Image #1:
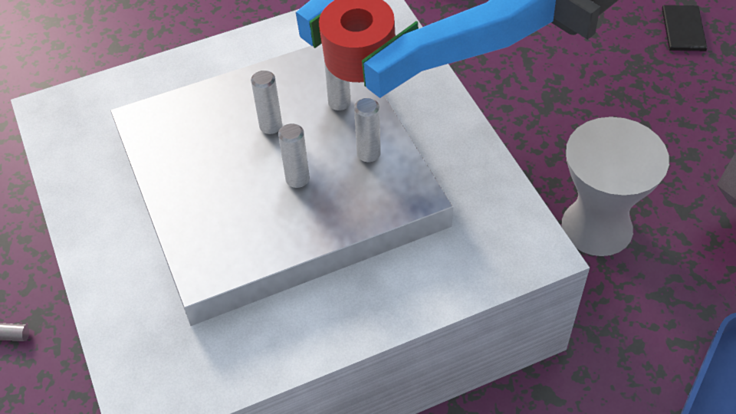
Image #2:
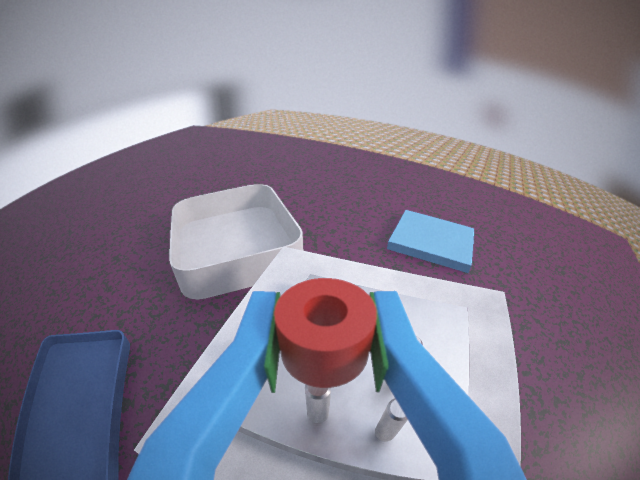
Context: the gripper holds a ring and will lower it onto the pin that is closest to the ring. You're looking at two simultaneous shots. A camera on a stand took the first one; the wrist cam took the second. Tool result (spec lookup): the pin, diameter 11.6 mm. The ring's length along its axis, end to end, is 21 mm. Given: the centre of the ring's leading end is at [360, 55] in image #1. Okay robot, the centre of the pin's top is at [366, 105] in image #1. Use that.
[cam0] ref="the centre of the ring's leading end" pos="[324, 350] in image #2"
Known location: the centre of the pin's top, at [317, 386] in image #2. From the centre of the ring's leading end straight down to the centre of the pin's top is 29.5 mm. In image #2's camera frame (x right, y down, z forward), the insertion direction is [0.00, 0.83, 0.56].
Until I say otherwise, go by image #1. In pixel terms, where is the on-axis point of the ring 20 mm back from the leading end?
[356, 22]
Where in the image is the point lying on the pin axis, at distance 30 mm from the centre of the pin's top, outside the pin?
[364, 57]
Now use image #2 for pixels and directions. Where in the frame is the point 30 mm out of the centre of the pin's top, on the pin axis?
[317, 350]
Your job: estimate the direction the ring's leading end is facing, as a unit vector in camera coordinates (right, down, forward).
[0.00, 0.85, 0.52]
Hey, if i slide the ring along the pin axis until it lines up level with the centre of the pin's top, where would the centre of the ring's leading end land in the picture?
[323, 386]
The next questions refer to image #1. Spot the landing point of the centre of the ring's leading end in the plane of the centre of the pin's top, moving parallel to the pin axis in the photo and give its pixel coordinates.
[362, 102]
